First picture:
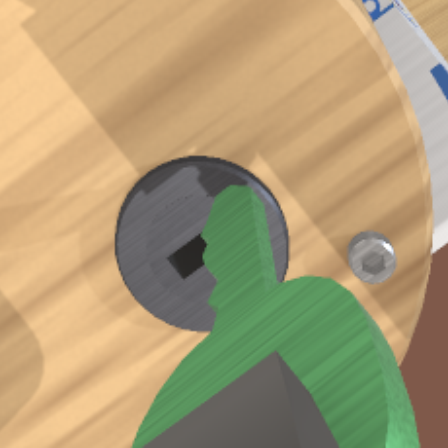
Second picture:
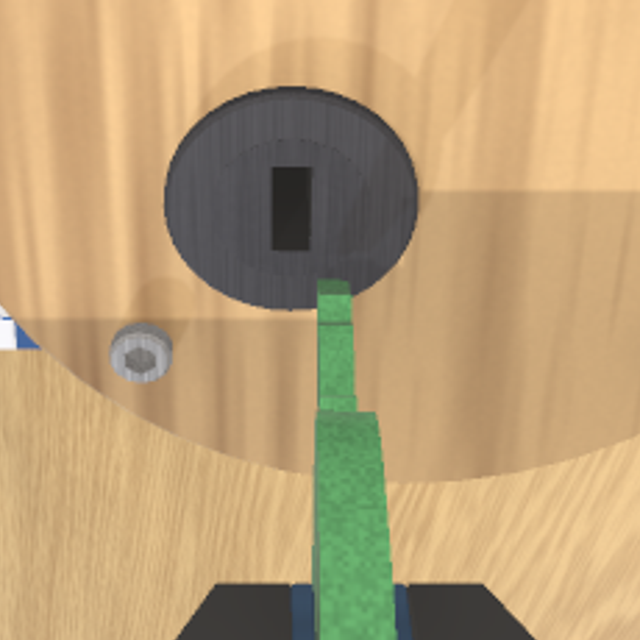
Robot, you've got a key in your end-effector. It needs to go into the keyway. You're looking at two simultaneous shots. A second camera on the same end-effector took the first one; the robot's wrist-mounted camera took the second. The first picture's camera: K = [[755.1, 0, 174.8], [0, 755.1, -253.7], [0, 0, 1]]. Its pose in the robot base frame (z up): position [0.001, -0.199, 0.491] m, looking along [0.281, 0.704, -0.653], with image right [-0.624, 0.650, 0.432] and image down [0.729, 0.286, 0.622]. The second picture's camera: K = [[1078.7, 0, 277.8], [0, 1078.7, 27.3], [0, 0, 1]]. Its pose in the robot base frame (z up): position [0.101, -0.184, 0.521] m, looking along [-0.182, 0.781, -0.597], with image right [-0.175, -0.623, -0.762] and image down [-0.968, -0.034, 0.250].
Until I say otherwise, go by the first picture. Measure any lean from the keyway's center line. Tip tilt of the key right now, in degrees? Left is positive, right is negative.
+3°
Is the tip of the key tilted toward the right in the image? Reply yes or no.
no
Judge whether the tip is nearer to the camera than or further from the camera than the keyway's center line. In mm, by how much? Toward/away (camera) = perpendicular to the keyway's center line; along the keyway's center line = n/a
7 mm nearer
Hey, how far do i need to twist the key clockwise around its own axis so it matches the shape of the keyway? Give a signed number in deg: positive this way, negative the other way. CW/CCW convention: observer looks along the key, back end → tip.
0
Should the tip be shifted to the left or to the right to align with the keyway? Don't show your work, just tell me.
left
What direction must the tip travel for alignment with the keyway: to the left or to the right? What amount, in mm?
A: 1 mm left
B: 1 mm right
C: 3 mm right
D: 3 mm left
D
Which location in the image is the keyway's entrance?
(201, 249)
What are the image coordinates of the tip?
(229, 199)
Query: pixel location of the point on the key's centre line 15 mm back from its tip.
(239, 292)
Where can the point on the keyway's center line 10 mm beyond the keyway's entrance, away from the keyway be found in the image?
(198, 313)
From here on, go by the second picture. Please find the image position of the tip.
(332, 290)
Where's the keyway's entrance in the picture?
(291, 209)
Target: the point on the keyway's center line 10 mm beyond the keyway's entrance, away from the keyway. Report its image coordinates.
(292, 282)
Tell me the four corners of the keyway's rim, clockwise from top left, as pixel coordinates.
(271, 166), (312, 166), (310, 250), (270, 250)
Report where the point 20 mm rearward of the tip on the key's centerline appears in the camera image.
(339, 482)
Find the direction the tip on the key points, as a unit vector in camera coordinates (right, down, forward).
[0.02, -0.44, 0.90]
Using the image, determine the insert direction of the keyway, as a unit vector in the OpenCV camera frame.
[0.00, -0.39, 0.92]
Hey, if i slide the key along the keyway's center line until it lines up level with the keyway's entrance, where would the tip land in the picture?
(331, 280)
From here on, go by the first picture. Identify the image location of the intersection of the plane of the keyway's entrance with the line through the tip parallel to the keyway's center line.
(229, 192)
